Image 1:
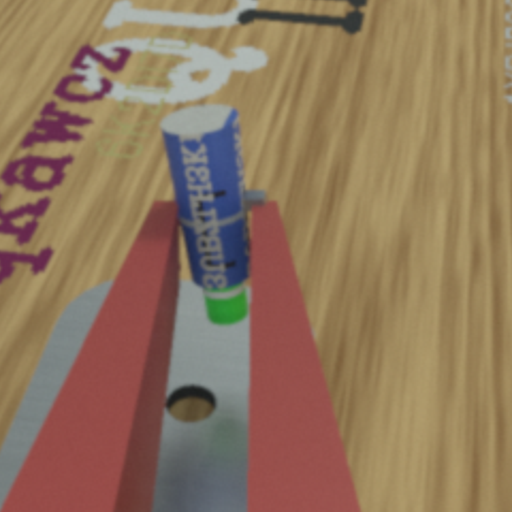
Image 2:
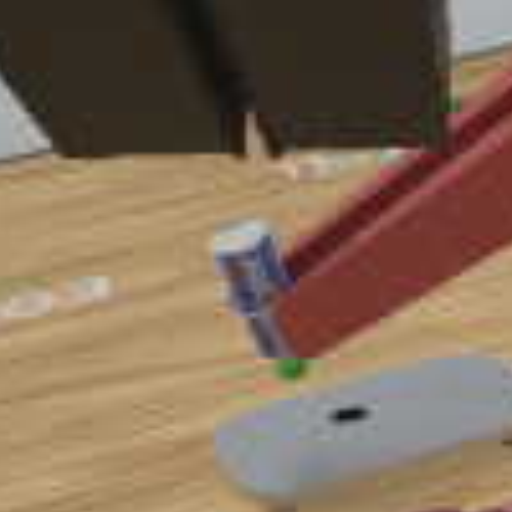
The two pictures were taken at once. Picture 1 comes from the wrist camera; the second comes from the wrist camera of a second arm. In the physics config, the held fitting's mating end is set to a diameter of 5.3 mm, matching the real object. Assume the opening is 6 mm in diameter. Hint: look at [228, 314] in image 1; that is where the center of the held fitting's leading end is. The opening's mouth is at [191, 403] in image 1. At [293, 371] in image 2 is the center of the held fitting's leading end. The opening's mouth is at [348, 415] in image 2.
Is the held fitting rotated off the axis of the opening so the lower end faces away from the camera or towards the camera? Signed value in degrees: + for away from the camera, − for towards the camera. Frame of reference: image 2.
+11
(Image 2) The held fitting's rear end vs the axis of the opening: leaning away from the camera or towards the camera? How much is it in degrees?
11° towards
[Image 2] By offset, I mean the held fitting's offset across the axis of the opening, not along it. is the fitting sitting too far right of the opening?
no
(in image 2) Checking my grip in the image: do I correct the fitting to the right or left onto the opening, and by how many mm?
Right, 7.3 mm
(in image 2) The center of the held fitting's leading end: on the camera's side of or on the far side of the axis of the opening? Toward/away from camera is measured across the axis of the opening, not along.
far side
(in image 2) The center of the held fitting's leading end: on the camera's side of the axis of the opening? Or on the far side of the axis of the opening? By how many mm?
2.1 mm to the far side
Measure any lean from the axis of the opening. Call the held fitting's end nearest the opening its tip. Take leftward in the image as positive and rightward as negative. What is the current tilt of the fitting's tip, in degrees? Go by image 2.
-8°
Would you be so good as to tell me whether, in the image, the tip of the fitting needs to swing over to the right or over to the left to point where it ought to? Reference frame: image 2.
It needs to swing 8° over to the left.
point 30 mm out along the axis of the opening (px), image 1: [185, 203]
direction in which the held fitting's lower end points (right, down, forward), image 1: [0.13, 0.96, 0.24]
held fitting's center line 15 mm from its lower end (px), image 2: [262, 295]
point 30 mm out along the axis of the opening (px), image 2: [314, 239]
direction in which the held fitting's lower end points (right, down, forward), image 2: [0.26, 0.79, 0.56]
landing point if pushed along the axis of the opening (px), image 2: [303, 419]
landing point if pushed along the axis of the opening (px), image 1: [228, 366]
